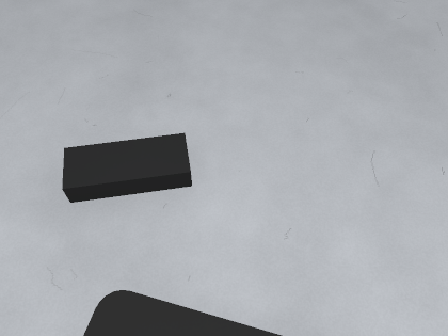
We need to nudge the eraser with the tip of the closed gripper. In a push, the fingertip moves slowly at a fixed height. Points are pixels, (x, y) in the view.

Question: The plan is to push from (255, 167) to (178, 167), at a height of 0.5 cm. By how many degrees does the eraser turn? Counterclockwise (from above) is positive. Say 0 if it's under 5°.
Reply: 0
